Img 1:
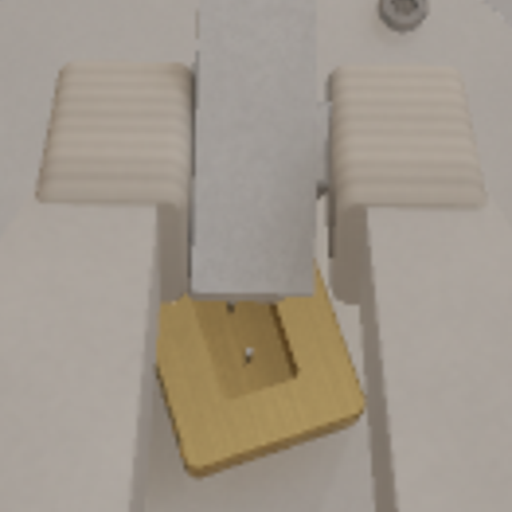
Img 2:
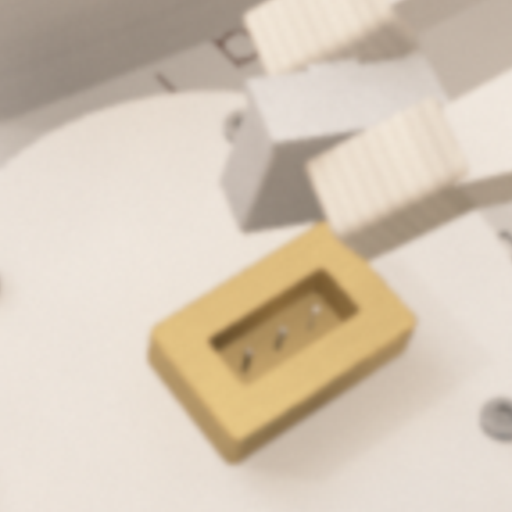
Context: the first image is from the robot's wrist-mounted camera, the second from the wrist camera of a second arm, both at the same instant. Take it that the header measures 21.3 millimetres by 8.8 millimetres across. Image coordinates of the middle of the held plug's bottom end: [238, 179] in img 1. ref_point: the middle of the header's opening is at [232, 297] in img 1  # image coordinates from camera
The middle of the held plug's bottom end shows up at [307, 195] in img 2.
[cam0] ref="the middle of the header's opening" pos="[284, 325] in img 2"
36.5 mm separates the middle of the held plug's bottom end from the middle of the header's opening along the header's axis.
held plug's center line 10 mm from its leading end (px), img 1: [247, 160]
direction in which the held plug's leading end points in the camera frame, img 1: [-0.08, 0.24, 0.97]
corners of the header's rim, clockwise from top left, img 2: [205, 339], [323, 265], [362, 310], [244, 388]
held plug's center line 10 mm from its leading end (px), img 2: [330, 145]
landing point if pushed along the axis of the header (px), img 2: [268, 330]
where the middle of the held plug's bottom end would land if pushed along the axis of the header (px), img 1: [230, 275]

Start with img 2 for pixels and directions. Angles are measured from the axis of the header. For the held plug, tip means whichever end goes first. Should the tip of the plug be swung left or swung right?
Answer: It should be swung right.

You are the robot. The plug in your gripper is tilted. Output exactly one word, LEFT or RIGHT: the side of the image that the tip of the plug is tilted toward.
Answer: LEFT

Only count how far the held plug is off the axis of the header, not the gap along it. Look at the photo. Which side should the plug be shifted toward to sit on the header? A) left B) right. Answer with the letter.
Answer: B

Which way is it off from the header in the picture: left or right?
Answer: Left

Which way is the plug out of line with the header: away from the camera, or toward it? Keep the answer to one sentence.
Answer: It is out of line toward the camera.

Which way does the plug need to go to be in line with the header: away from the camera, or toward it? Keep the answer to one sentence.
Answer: It needs to go away from the camera.

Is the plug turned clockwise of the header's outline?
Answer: Yes.

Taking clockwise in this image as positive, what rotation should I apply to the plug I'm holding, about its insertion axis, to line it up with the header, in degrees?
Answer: -19°

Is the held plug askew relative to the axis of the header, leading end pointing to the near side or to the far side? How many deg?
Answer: 7° to the near side

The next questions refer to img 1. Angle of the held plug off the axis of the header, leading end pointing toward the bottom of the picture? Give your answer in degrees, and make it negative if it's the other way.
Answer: -8
